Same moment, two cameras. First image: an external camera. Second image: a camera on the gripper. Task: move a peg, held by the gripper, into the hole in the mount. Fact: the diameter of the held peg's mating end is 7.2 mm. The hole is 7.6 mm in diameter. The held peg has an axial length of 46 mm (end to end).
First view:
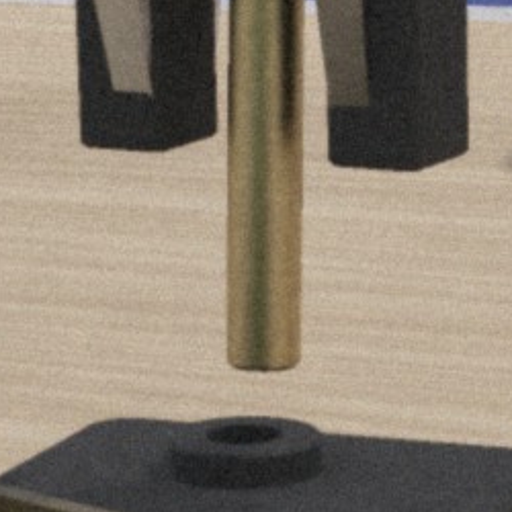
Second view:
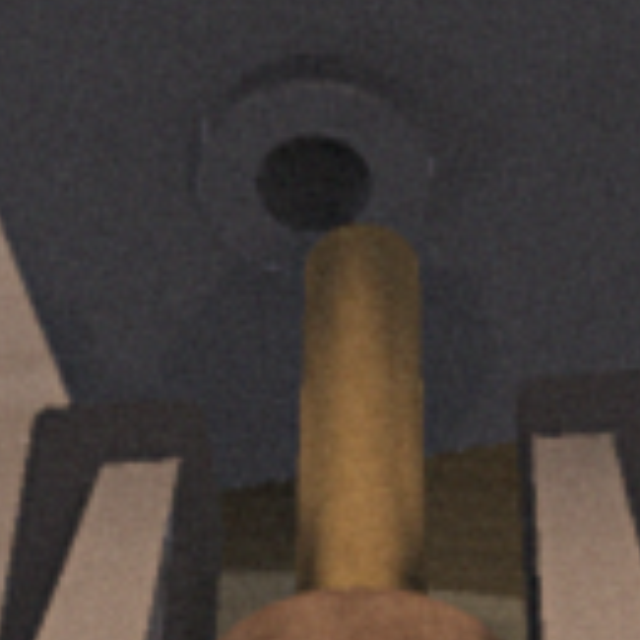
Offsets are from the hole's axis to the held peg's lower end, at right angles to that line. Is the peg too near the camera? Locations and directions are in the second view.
No
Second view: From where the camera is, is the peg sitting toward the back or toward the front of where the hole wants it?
back
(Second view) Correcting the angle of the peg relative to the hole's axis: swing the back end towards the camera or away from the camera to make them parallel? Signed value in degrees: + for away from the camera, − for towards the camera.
2.6
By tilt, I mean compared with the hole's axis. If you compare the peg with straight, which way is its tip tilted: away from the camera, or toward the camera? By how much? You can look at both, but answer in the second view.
Away from the camera, 2.6 degrees
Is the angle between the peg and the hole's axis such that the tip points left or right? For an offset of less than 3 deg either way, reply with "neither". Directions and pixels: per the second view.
neither
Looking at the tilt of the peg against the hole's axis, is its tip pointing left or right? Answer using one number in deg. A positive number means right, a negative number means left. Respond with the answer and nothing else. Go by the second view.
-0.5
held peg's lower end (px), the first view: [263, 365]
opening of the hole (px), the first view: [244, 434]
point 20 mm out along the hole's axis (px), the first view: [238, 231]
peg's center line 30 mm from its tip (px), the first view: [266, 51]
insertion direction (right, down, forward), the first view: [0.03, 0.97, 0.24]
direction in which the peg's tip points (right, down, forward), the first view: [0.00, 0.98, 0.21]
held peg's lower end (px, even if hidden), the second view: [362, 266]
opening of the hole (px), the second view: [314, 184]
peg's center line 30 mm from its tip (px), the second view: [360, 576]
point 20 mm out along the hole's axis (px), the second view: [305, 378]
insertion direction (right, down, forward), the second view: [0.03, -0.66, 0.75]
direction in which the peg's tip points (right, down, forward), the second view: [0.02, -0.63, 0.78]
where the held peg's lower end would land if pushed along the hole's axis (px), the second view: [363, 198]
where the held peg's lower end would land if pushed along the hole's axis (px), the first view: [265, 440]
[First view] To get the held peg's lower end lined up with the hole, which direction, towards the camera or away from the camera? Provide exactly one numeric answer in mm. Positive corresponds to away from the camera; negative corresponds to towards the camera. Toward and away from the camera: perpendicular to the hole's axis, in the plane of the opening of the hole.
2.8
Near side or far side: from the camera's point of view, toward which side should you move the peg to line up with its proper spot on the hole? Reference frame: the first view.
Far side
